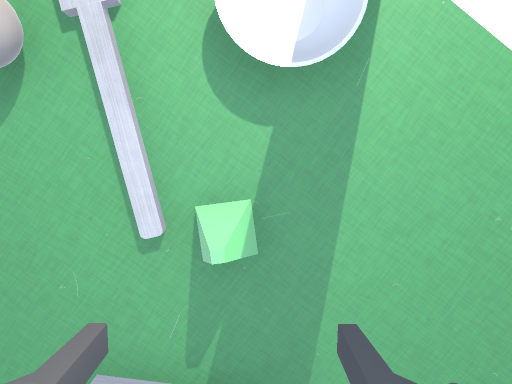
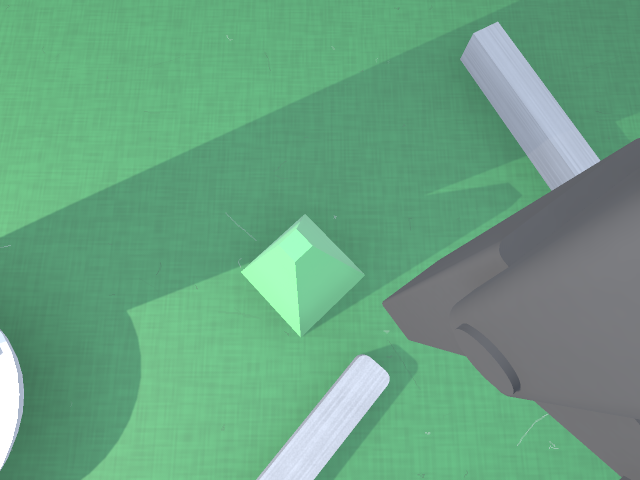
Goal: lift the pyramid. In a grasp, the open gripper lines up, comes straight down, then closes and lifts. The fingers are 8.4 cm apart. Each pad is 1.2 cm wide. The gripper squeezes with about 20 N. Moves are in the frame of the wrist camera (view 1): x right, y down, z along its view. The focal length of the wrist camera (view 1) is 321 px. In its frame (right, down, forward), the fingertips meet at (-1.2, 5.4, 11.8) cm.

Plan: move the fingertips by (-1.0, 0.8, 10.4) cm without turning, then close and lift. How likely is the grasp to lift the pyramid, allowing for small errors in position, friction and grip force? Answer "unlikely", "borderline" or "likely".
unlikely
